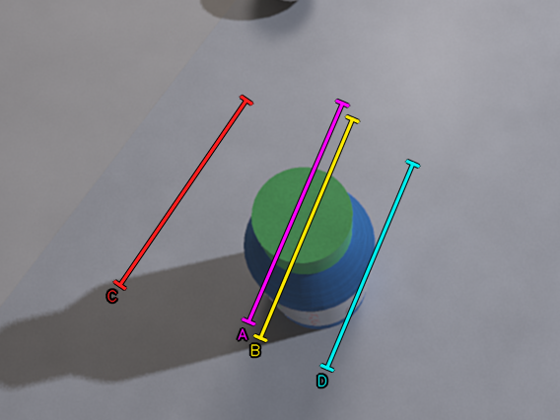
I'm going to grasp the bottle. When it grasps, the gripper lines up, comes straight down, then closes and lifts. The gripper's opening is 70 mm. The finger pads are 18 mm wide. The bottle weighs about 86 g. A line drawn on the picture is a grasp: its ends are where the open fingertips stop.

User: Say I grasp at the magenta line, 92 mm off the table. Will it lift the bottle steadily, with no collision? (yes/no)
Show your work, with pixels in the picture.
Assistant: Open fingertips: (248, 321) and (342, 103)
Way in: clear.
The fingers overlap it by 3 mm from their tips.
Width at the pads: 27 mm
Once gripped, the pads press on it head-on.
Weight: about 86 g
Center of mass: (314, 260), 3 mm horizontally from the middle of where it's gripped
The pads can hold that.
Answer: yes
